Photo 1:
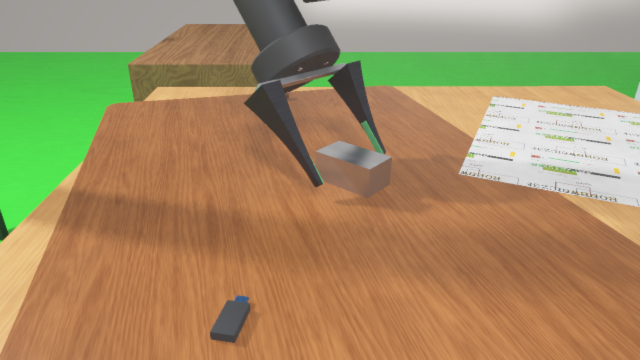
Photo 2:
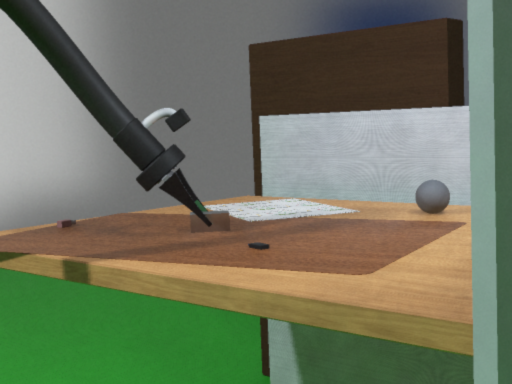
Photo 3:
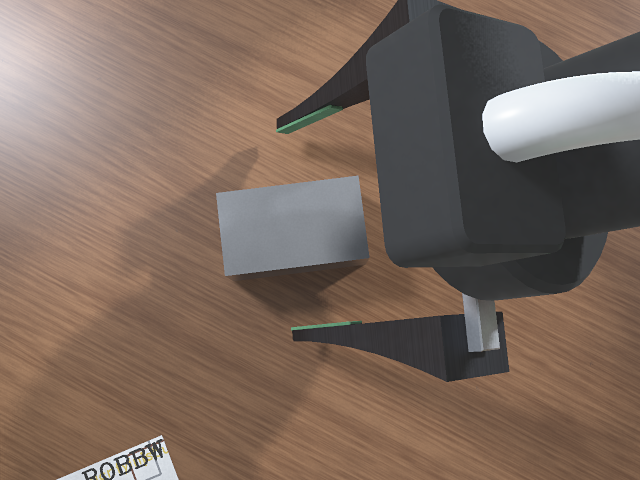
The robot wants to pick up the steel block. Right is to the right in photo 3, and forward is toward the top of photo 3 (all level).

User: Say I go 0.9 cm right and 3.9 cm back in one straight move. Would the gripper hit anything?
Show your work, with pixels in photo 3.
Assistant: Path of the gripper's tip: (289, 228) to (308, 317)
Height above the table: 1.4 cm to 1.4 cm
After 2.6 cm, a finger hits the steel block at (331, 179).
Answer: Yes.
